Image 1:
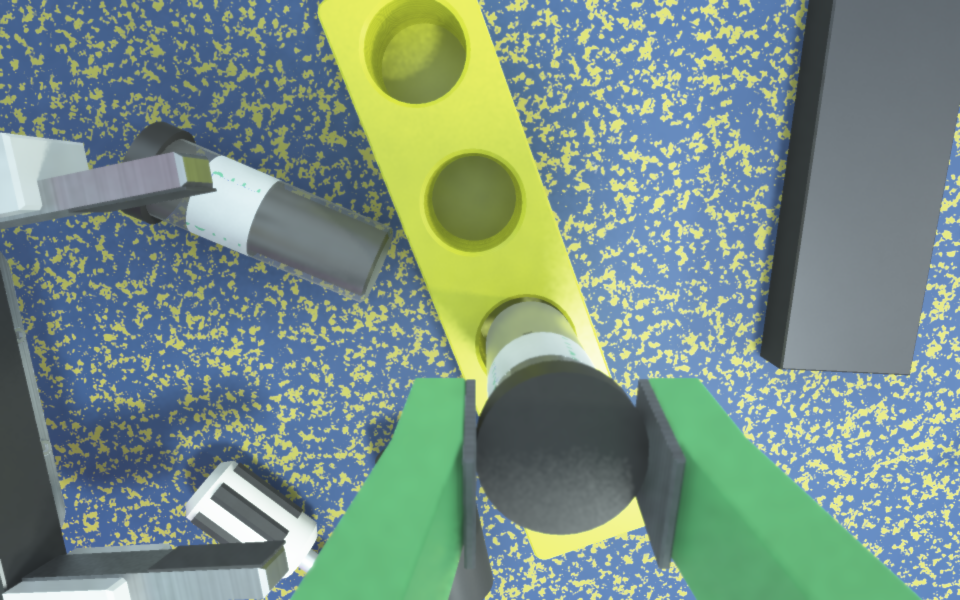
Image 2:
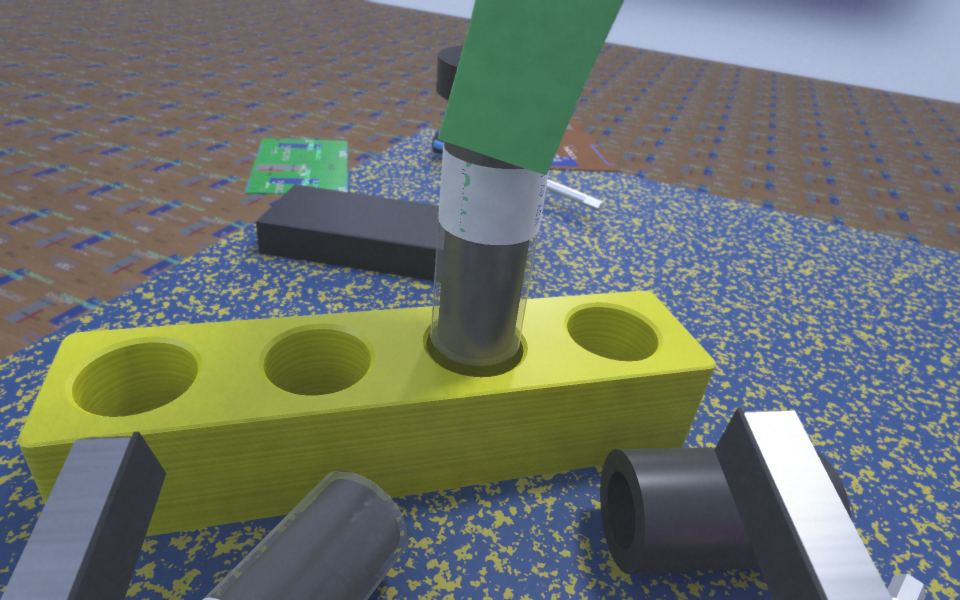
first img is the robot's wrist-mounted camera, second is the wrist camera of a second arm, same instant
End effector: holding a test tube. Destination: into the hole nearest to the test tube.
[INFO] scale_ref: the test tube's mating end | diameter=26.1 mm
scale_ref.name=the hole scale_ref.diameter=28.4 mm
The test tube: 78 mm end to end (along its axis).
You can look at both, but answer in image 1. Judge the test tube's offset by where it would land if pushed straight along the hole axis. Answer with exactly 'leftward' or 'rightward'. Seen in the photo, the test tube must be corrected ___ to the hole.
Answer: leftward
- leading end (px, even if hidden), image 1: (529, 343)
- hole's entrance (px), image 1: (526, 344)
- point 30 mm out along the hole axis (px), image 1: (534, 375)
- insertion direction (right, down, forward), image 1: [0.00, -0.19, 0.98]
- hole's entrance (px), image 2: (475, 342)
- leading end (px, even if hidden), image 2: (474, 339)
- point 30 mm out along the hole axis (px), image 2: (486, 252)
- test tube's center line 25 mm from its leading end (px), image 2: (483, 265)
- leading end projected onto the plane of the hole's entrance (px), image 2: (474, 340)
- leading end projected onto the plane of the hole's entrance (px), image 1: (529, 343)
